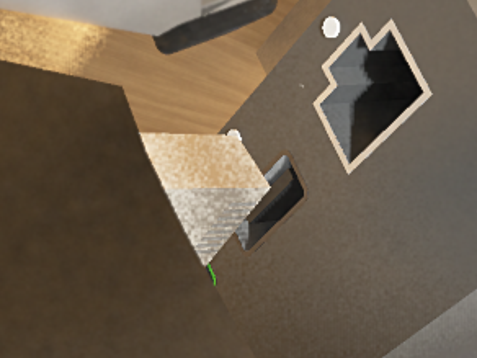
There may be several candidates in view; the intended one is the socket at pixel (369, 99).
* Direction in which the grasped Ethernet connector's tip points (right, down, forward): [0.74, -0.05, 0.67]

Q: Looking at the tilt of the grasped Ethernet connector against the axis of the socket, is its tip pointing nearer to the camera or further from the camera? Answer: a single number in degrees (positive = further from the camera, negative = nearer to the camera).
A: +7.0

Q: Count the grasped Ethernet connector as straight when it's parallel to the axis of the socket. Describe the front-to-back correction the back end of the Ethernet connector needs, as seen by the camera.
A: Leaning away from the camera

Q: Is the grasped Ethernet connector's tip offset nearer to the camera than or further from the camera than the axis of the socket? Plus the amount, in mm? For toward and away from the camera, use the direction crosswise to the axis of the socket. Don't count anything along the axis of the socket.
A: Further, 8.1 mm
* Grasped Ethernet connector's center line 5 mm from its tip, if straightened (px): x=181, y=206

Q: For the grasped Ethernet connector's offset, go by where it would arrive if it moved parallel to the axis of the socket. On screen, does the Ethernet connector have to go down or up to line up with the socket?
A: Up

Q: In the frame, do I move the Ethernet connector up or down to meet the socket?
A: up
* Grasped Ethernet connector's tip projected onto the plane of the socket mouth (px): x=320, y=189

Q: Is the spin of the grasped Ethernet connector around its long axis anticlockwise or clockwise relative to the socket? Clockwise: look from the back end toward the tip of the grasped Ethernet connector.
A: Anticlockwise

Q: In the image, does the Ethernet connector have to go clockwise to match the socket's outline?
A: Yes.

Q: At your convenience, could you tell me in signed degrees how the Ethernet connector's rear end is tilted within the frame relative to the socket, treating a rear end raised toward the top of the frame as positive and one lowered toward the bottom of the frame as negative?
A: +4.2°

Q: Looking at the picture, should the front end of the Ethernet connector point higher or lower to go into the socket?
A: higher
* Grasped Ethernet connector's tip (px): x=223, y=201
